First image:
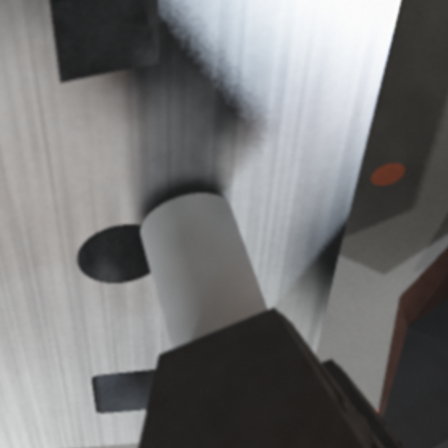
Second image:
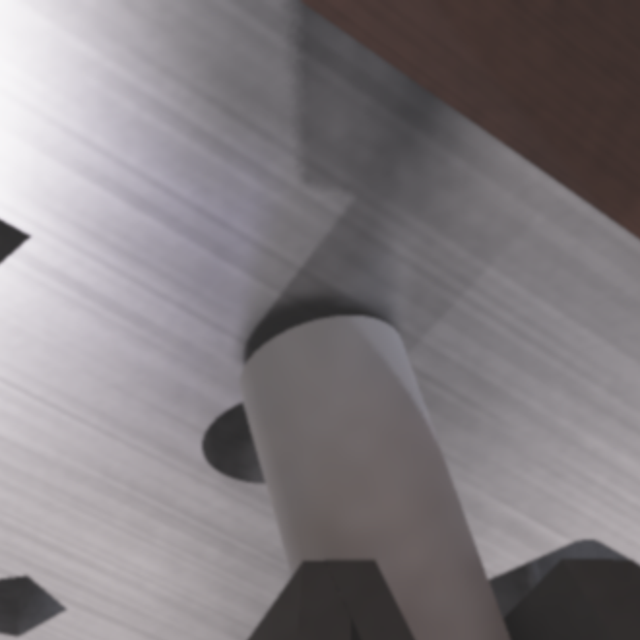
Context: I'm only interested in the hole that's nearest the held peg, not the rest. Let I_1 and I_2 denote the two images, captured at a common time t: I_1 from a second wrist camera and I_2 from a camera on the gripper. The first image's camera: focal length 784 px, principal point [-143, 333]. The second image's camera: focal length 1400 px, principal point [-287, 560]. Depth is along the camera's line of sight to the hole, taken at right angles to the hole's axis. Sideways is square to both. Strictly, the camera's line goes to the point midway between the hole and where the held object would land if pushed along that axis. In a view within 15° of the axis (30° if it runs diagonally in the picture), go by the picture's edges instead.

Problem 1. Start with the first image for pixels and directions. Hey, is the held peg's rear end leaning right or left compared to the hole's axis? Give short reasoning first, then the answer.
Tip at [185, 222]
10 mm back along its center line: [209, 297]
If it were straight, that would be at [203, 292]
The difference has a component of 5.1 px right
At about 10.7 px/mm, that's 5.1 / 10.7 = 0.5 mm
Its rear end leans asin(0.5 / 10) = 3° that way, so its tip points left
Answer: Right
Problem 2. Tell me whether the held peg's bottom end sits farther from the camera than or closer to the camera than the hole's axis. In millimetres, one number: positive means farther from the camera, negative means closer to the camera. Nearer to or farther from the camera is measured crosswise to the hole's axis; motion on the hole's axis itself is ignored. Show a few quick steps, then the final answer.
The first image: tip at [185, 222], hole at [121, 255]
The second image: tip at [319, 367], hole at [281, 439]
Let g be the gap along the axis, d the offset away from the first image's camera, and s the offset to the right in the first image
s ≈ 7.3 mm
In the first image it looks -2.2 mm out along the axis: 0.74 g + 0.67 d - 0.03 s = -2.2
In the second image it looks 2.7 mm across the axis (right is positive): 0.69 d + 0.72 s = 2.7
Solving: g = 0.7 mm, d = -3.7 mm
Answer: -3.7
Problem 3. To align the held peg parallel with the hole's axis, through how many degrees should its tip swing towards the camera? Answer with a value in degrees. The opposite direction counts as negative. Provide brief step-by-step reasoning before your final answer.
Tip at [185, 222]
10 mm back along its center line: [209, 297]
If it were straight, that would be at [203, 292]
The difference has a component of 7.3 px farther from the camera
At about 6.05 px/mm, that's 7.3 / 6.05 = 1.2 mm
Its rear end leans asin(1.2 / 10) = 7° that way, so its tip points closer to the camera
Answer: -7
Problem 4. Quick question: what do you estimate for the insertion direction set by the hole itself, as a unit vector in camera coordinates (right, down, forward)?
[0.08, -0.79, 0.60]
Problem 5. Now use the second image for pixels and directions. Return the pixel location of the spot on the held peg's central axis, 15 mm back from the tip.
[385, 575]
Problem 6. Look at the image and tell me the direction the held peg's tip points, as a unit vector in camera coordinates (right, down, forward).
[-0.02, -0.85, 0.53]
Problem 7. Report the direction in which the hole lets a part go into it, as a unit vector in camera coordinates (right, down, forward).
[0.11, -0.84, 0.53]
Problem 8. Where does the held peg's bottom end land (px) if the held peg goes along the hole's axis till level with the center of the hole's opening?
[318, 358]
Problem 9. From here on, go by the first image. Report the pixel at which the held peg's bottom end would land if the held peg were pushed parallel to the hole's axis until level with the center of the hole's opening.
[184, 218]
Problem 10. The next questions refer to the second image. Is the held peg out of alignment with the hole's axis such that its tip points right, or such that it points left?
Left
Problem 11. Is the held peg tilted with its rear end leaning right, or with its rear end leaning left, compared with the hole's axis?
Right
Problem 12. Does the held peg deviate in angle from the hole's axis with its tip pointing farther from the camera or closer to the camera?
Closer
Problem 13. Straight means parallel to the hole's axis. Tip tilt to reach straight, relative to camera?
3° away from the camera.
